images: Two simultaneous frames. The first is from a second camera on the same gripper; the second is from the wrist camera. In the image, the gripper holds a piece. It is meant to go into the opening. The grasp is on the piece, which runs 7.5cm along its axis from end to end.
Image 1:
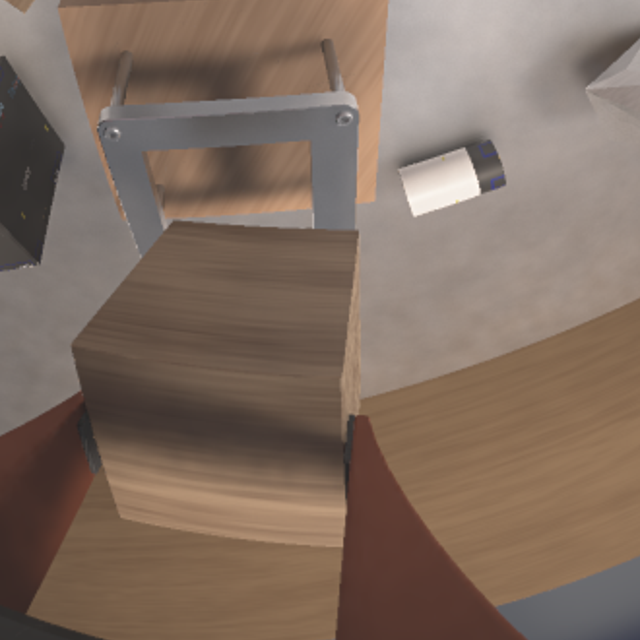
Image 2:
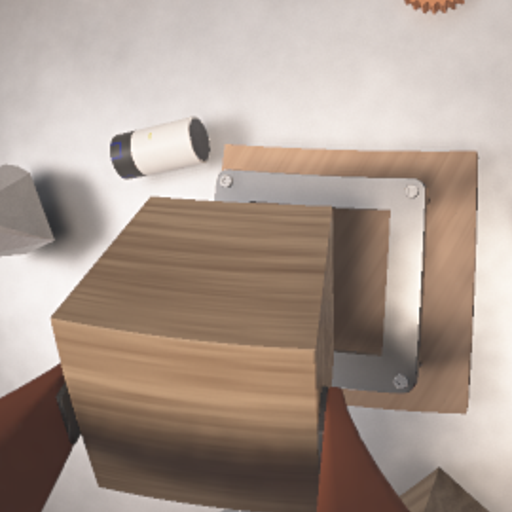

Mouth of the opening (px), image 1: (234, 201)
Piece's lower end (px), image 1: (269, 306)
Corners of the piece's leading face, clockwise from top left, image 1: (174, 219), (359, 229), (361, 379), (192, 367)
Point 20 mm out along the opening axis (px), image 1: (236, 244)
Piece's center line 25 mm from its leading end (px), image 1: (254, 348)
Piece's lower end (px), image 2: (244, 280)
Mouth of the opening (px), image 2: (312, 277)
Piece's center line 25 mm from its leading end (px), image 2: (229, 321)
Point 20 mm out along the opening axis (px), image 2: (296, 278)
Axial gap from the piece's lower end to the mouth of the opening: 48 mm
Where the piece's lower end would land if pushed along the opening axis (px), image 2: (290, 278)
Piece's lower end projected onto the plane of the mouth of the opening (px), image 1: (258, 198)
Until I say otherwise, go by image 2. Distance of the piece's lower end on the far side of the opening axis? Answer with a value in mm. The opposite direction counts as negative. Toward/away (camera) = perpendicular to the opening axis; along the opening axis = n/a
9
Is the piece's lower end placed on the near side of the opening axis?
No
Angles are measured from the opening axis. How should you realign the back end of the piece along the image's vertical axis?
Tilt it up
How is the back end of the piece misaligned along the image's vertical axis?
Tilted down
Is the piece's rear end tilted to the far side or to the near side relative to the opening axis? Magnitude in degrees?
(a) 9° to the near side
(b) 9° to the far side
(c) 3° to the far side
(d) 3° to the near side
a
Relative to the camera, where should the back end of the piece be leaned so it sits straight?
Away from the camera
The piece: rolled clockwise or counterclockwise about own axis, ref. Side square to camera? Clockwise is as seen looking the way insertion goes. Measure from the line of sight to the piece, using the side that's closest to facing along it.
Counterclockwise
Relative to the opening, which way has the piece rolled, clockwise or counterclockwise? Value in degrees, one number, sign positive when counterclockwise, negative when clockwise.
0
